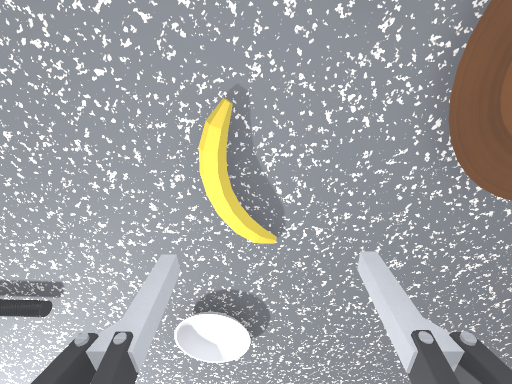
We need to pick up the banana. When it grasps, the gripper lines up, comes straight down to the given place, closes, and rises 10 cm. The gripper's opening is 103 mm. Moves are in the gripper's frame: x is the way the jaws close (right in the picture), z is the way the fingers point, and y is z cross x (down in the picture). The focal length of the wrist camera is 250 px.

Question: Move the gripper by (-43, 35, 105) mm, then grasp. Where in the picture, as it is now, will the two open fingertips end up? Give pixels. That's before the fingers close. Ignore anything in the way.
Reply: (174, 219) and (274, 217)

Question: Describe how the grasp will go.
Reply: It slips out of the fingers as they lift.
